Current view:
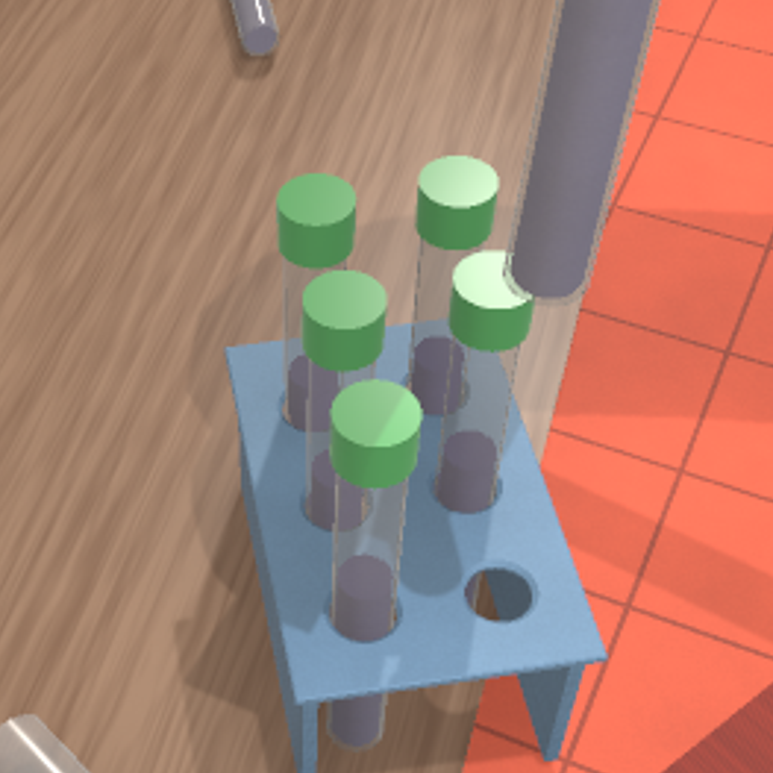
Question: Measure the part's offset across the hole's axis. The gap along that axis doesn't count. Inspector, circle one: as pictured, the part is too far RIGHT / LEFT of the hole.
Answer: Left
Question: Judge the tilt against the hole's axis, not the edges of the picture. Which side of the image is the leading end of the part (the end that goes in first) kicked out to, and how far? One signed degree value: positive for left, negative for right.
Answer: 2°
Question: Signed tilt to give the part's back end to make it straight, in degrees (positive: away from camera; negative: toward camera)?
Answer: -7°
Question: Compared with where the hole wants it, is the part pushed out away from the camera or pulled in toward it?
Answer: Pulled in
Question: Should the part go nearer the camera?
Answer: No
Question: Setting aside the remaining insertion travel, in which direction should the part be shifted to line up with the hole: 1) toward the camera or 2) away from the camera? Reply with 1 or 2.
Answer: 2
